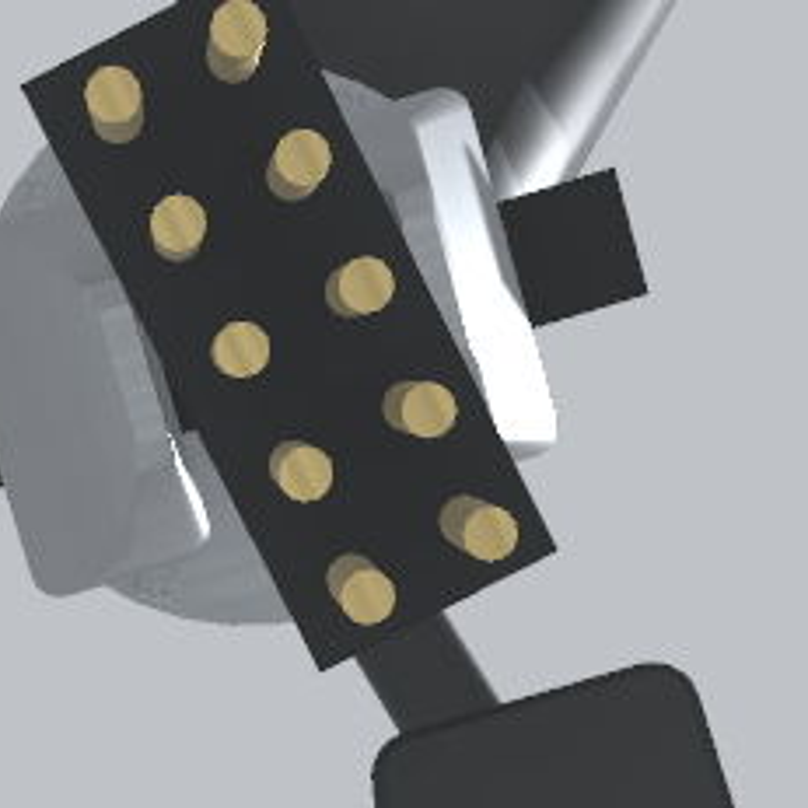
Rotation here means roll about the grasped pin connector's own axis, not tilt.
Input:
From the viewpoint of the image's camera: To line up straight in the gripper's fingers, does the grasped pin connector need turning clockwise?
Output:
Yes

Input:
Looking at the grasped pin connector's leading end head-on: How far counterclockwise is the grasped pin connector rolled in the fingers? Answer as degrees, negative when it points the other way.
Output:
11

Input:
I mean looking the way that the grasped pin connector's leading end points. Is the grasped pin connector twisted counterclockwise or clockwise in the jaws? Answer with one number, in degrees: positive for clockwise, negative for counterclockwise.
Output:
11
